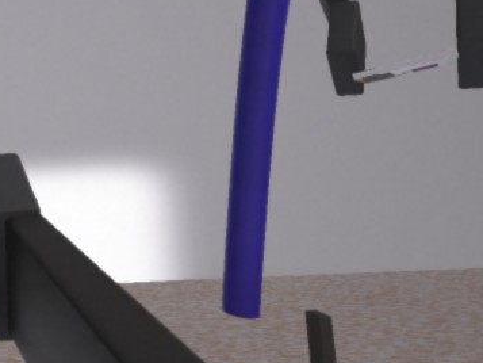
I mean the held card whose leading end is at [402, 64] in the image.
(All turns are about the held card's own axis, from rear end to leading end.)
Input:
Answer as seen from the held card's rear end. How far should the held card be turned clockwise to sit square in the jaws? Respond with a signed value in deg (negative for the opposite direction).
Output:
-12.3
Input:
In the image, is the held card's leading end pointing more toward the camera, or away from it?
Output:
Toward
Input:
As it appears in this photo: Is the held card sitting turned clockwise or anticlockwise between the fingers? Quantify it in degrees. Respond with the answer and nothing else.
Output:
12.3° anticlockwise
